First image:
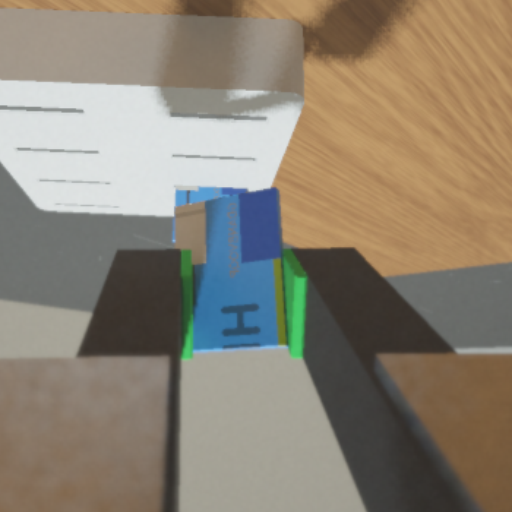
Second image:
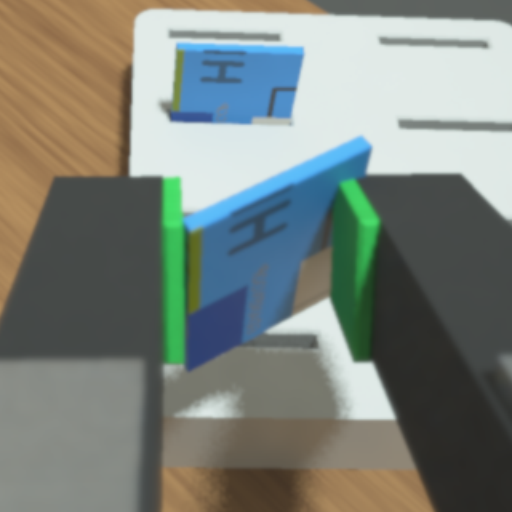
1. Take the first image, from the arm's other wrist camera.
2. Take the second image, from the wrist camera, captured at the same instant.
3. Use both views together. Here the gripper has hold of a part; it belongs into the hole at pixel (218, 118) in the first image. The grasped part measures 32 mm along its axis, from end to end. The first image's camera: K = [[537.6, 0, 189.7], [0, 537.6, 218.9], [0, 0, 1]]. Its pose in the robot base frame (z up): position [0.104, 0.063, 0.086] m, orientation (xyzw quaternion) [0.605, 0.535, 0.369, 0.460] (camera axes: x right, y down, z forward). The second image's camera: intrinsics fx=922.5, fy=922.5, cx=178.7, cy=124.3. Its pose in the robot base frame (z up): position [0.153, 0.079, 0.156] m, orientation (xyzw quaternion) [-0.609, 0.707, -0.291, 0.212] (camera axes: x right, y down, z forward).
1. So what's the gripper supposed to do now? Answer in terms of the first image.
Swing the part's rear end 3° left, pivoting on its leading end. Roll it 29° clockwise, as seen from its rear end. Shift the part 2.0 mm left and 12.6 mm to the far side. Then push it straight in.

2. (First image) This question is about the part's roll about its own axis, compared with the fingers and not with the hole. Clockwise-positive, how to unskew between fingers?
+29°

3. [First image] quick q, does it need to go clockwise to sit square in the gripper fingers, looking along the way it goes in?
yes

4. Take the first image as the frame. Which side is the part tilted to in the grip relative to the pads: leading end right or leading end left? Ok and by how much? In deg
0°
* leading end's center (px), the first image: [224, 198]
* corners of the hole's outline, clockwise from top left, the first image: [169, 113], [267, 117], [266, 122], [170, 118]
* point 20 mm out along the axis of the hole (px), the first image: [216, 192]
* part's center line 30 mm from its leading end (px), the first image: [229, 339]
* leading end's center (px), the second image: [260, 326]
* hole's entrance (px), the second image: [245, 338]
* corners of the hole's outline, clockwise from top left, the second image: [170, 329], [317, 332], [319, 346], [170, 344]
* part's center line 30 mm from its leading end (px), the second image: [278, 191]
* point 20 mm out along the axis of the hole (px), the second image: [259, 271]
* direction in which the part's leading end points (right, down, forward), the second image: [0.00, 0.66, 0.75]
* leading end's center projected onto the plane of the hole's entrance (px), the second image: [240, 411]
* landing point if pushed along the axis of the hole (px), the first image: [227, 92]

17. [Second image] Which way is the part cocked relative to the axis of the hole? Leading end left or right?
right

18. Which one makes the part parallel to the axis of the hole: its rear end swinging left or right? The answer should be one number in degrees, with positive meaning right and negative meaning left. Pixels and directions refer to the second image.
+3
